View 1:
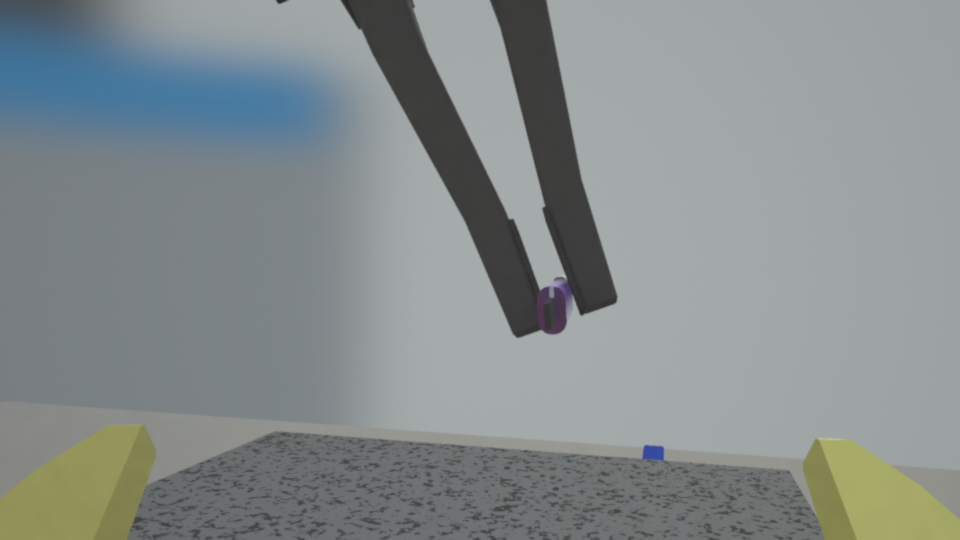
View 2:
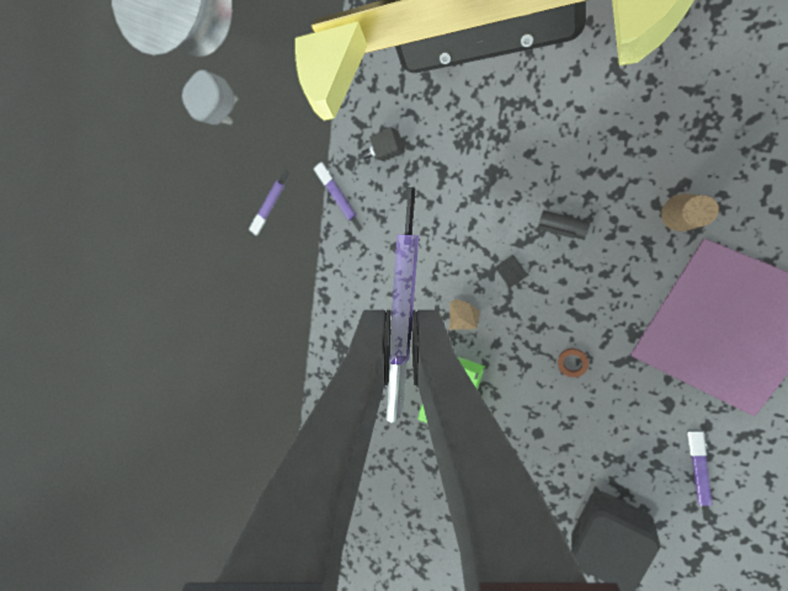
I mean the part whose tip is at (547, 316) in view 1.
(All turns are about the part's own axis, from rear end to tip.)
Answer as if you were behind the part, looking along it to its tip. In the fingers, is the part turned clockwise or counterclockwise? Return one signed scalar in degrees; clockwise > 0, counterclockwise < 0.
-16
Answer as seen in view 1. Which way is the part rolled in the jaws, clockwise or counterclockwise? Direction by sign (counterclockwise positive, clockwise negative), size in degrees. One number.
-16
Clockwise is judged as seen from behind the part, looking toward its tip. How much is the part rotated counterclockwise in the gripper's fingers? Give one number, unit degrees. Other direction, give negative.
16
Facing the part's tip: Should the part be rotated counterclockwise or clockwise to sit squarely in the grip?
Counterclockwise
